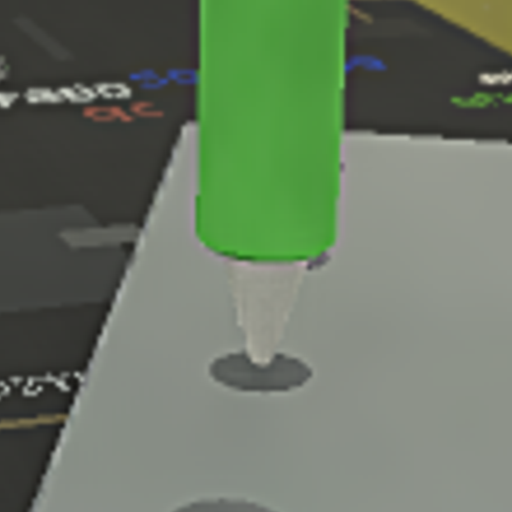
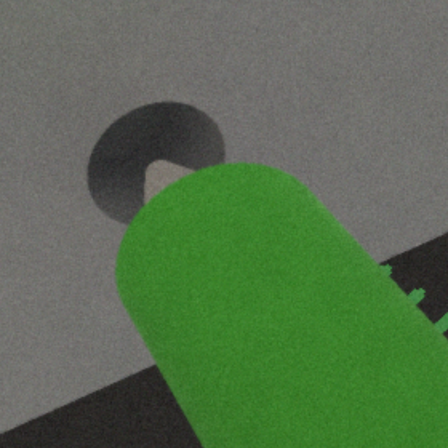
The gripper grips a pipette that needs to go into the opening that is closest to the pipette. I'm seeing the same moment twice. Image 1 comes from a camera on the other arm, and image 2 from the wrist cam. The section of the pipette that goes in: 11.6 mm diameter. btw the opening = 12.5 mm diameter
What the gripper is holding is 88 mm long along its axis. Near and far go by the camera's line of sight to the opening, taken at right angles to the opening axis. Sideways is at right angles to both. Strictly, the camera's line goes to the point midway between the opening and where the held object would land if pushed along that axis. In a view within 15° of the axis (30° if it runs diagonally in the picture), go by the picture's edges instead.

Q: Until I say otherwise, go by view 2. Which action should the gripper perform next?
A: It's lined up and straight, so push it straight in.
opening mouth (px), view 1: (260, 371)
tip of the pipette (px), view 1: (261, 361)
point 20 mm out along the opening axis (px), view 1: (265, 216)
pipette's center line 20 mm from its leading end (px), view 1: (267, 204)
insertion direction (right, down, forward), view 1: [0.03, 0.87, 0.49]
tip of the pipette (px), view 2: (158, 171)
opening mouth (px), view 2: (155, 165)
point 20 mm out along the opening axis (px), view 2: (236, 271)
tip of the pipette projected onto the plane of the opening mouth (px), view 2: (153, 165)
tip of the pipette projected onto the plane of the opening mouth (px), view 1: (261, 370)

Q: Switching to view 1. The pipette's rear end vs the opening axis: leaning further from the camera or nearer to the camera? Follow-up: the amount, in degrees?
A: further, 1 degree
